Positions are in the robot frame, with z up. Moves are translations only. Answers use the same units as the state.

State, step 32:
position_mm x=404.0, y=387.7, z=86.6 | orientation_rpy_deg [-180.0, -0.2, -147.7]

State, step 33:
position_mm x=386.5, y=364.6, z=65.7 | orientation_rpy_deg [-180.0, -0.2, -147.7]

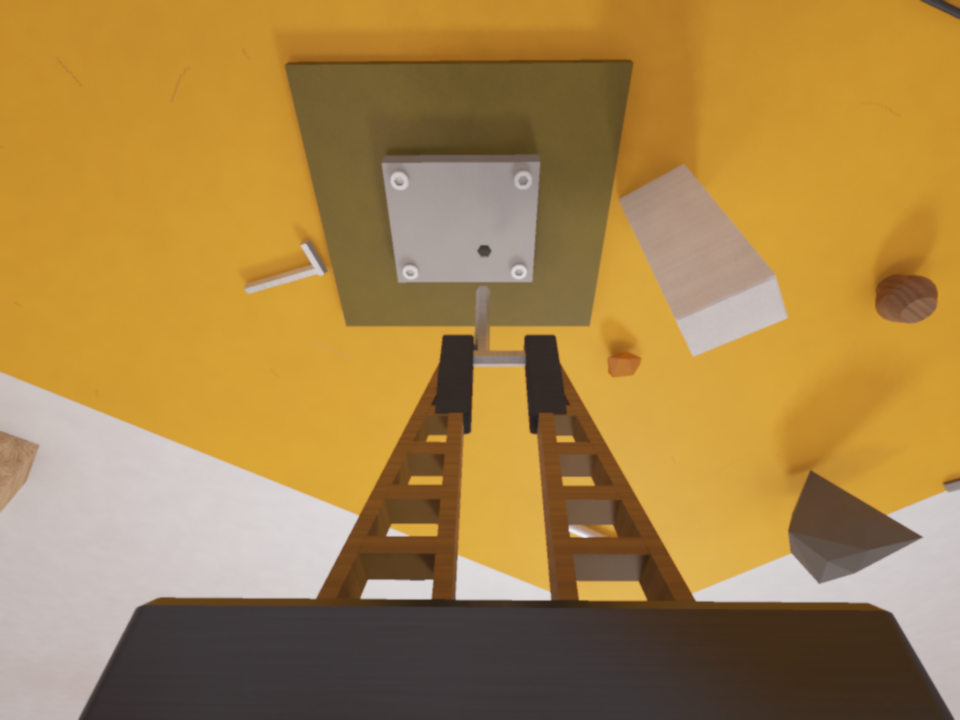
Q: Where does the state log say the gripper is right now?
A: x=386.5, y=364.6, z=65.7

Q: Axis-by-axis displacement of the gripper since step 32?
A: x=-17.5, y=-23.1, z=-20.9

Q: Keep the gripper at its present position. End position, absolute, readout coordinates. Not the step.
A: x=386.5, y=364.6, z=65.7

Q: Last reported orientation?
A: [-180.0, -0.2, -147.7]
